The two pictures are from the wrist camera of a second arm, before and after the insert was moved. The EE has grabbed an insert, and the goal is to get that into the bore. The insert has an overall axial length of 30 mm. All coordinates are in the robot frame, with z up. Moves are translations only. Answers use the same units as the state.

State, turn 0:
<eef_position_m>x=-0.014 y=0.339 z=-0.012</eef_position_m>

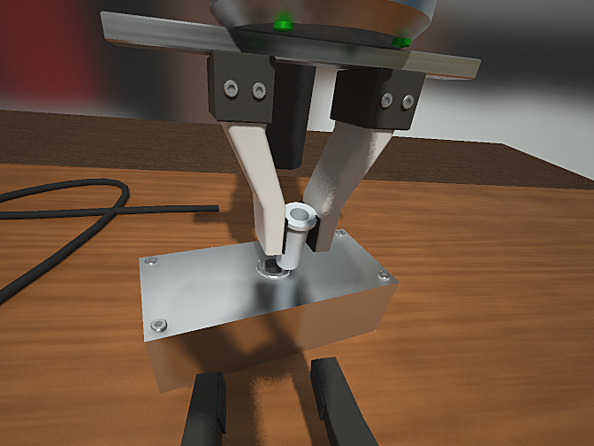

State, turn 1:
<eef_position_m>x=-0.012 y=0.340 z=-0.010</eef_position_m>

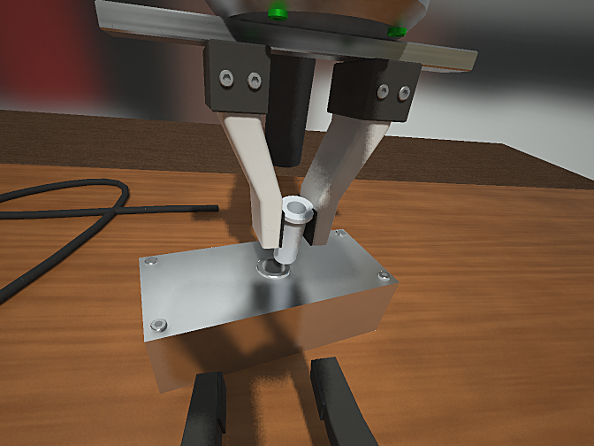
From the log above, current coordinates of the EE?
x=-0.012 y=0.340 z=-0.010
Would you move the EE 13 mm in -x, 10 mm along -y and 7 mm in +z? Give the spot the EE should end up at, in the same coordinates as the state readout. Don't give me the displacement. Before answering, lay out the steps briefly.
Now at x=-0.012 y=0.340 z=-0.010
Move by x=-0.013 y=-0.010 z=0.007
x: -0.012 - 0.013 = -0.025
y: 0.340 - 0.010 = 0.330
z: -0.010 + 0.007 = -0.003
Answer: x=-0.025 y=0.330 z=-0.003
